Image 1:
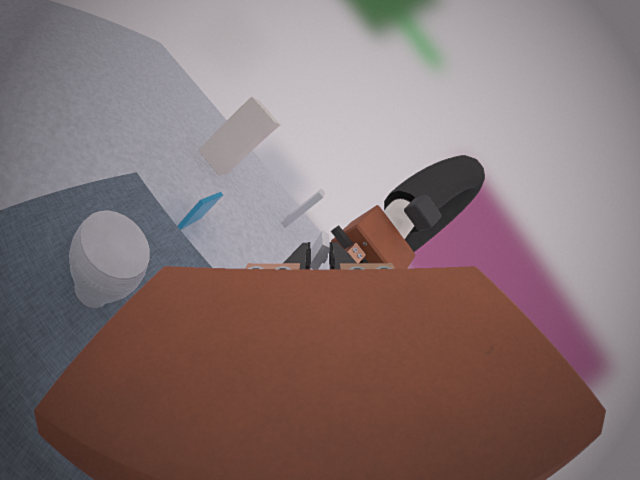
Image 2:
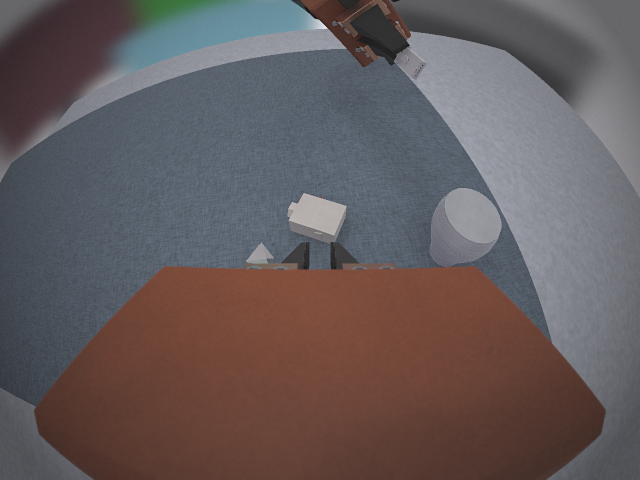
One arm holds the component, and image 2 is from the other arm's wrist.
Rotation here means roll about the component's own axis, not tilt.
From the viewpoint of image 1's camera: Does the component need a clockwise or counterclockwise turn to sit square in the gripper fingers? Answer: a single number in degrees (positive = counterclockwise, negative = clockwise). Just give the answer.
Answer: +29.8
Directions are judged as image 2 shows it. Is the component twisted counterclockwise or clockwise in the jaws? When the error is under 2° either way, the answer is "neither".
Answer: counterclockwise
